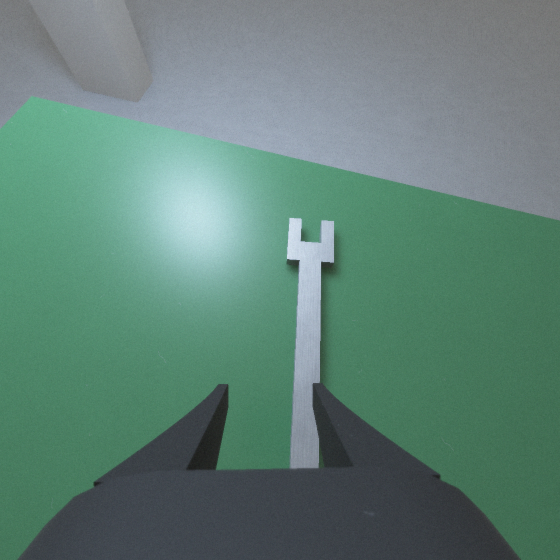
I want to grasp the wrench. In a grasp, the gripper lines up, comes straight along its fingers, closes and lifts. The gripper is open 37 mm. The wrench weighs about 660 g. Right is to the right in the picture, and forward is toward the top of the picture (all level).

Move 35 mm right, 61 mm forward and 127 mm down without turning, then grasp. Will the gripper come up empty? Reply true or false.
false

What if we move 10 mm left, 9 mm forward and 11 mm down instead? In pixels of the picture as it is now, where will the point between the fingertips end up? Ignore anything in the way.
[249, 375]

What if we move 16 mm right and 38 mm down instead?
[299, 395]

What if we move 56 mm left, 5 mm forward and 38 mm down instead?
[171, 386]

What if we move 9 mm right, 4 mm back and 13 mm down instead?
[289, 403]

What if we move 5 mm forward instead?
[270, 382]

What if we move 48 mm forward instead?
[271, 292]

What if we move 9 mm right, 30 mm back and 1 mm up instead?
[292, 474]

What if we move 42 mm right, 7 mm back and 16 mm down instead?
[355, 410]
